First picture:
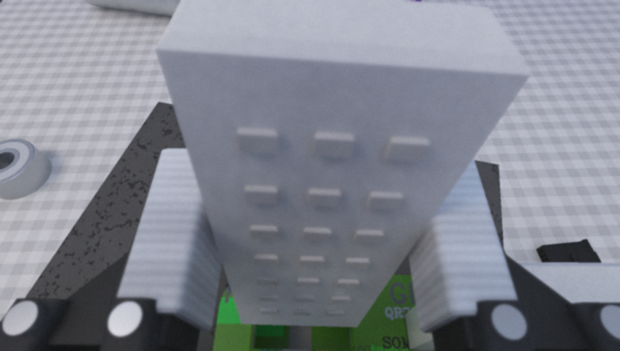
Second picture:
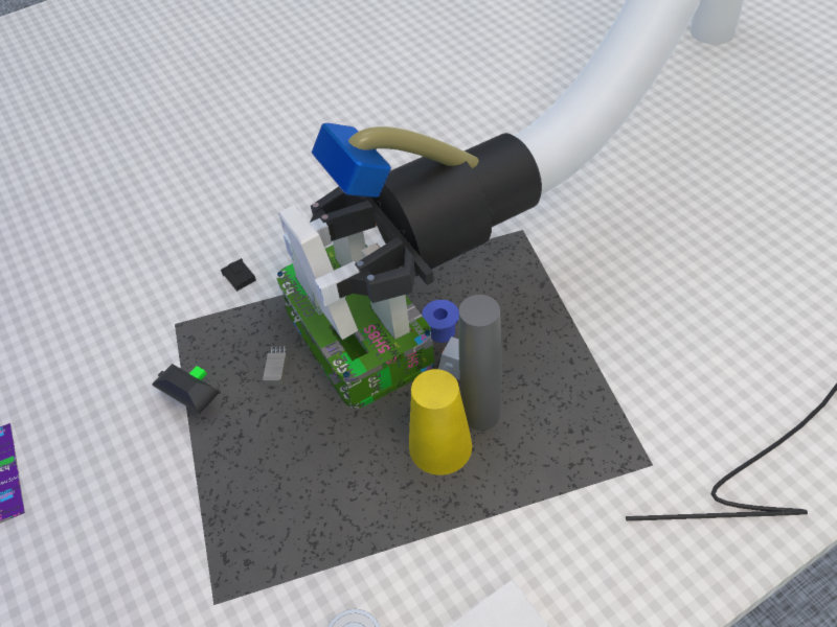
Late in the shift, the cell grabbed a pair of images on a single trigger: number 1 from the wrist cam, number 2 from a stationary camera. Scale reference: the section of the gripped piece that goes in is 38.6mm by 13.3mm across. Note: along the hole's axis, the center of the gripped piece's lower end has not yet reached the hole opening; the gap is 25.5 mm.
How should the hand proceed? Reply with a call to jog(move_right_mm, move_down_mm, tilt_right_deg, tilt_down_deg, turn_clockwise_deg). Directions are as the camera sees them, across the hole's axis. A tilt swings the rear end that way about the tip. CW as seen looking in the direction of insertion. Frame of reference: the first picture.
jog(-0.1, 3.7, -5, 6, 0)
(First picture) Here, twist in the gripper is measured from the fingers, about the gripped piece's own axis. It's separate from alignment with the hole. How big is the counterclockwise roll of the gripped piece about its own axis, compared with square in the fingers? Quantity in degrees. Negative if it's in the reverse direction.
0
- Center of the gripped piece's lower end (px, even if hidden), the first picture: (300, 306)
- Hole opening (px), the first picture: (302, 329)
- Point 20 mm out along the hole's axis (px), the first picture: (300, 320)
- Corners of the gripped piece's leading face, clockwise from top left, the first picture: (250, 289), (350, 292), (352, 323), (246, 321)
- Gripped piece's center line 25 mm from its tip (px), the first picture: (304, 279)
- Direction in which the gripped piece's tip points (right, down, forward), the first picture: [-0.07, 0.62, 0.78]
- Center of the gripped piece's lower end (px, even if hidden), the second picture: (339, 320)
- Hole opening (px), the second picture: (348, 338)
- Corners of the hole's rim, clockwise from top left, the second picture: (329, 326), (345, 318), (368, 351), (352, 360)
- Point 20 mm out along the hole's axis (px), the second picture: (344, 322)
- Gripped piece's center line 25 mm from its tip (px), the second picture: (330, 298)
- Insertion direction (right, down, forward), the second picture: [0.07, 0.63, 0.78]
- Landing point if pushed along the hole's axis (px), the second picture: (344, 340)
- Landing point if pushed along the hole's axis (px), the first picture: (302, 319)
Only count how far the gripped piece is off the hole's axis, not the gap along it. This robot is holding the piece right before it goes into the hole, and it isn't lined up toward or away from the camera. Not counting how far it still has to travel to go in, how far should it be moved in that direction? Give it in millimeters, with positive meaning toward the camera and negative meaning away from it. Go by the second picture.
-1 mm
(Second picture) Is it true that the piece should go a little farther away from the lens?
Yes
